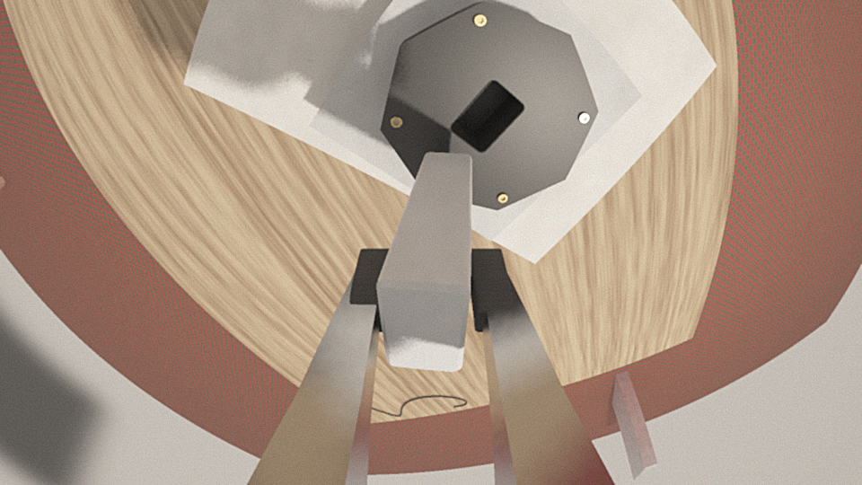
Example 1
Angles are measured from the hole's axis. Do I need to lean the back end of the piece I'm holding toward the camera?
No.
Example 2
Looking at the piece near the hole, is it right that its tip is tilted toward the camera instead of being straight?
No
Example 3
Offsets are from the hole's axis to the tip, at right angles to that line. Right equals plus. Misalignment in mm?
-23.8 mm
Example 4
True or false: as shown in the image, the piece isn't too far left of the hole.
False
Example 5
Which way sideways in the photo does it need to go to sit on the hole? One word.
right
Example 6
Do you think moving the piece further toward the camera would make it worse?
No
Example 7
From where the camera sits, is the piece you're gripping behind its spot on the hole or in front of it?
Behind
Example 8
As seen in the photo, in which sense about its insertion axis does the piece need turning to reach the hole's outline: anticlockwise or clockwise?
clockwise
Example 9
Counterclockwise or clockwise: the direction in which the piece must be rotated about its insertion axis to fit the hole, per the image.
clockwise
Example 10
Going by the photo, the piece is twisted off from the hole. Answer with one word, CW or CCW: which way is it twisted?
CCW
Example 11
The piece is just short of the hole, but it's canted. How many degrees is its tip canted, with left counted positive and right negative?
-5°
